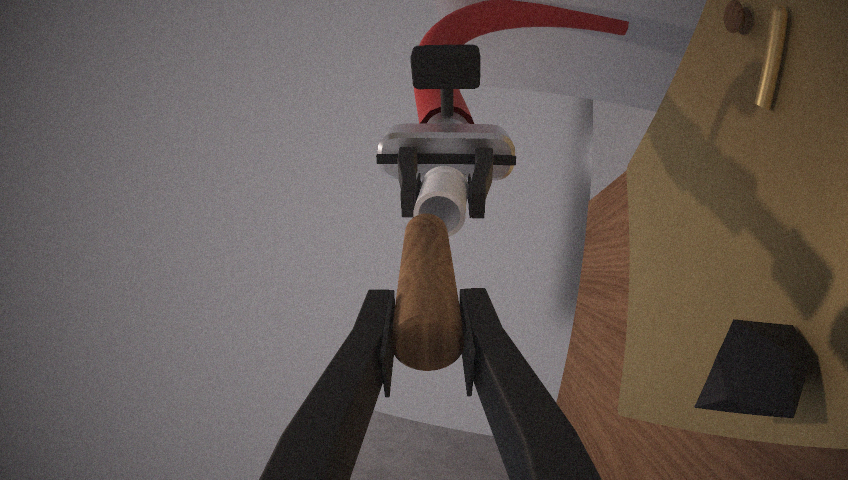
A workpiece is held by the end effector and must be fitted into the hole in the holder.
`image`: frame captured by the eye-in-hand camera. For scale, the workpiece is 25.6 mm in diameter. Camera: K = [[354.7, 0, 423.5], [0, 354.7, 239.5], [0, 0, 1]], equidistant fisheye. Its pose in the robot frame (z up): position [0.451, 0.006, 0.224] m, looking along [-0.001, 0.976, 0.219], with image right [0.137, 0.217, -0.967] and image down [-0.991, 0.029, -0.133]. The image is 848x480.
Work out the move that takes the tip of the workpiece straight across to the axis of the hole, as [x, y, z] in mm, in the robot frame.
[0.8, 0.4, -5.8]
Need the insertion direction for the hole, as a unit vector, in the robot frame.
[0.52, 0.84, 0.13]
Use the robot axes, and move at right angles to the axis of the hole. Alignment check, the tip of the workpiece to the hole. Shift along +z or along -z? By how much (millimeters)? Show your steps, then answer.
Move right ≈ 5.6 mm, along [-0.09, 0.20, -0.98]
Move farther from the camera ≈ -1.5 mm, along [-0.85, 0.50, 0.18]
z: 5.6 × -0.98 + -1.5 × 0.18 = -5.8 mm
Answer: -z, 5.8 mm
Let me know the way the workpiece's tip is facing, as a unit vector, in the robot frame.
[0.39, 0.89, 0.25]
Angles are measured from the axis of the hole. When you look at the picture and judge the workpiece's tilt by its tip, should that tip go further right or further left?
The tip should go further right.
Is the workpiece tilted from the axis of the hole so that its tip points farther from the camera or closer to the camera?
farther
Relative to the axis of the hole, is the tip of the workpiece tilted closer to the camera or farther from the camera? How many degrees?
farther, 9°
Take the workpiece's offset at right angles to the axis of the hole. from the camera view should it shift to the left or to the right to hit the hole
to the right
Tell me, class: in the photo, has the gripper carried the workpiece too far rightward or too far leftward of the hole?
It has carried it too far leftward.
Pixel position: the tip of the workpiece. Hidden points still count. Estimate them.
(426, 232)
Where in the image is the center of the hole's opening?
(439, 215)
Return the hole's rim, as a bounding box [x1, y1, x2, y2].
[418, 196, 460, 233]
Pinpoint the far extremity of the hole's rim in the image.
(435, 233)
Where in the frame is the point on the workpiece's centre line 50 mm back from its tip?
(426, 271)
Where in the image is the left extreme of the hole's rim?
(418, 210)
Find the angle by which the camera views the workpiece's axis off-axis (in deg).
22°
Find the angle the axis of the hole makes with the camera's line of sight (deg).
27°
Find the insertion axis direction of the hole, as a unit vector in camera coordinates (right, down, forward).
[0.13, -0.51, 0.85]
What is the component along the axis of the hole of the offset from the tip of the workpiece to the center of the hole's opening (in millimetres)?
22.8 mm
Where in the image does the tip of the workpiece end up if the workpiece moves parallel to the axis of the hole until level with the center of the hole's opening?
(430, 215)
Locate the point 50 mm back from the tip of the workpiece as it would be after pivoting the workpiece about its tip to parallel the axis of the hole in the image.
(413, 283)
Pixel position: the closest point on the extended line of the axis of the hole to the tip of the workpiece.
(435, 232)
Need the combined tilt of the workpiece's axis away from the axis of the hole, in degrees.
11°
